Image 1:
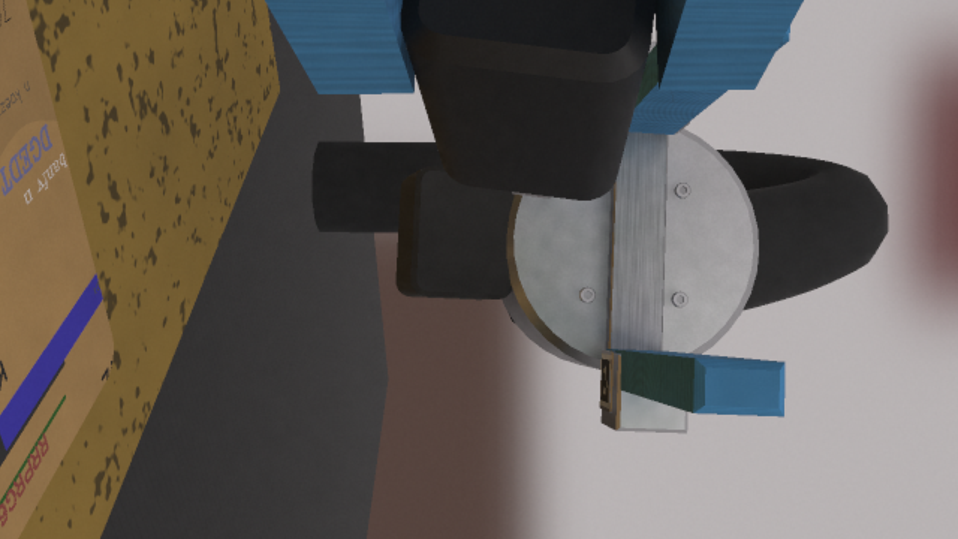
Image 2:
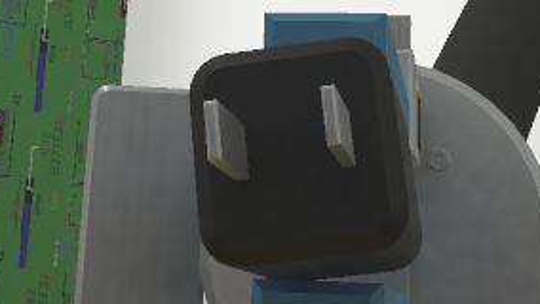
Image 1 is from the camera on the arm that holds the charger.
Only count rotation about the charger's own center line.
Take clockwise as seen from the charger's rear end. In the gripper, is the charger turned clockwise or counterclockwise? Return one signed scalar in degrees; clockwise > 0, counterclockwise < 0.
8
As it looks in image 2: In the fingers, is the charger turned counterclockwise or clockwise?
Counterclockwise
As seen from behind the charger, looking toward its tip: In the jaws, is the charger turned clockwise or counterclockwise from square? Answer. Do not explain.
Clockwise
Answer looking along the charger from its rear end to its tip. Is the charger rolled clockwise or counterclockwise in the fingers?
Clockwise
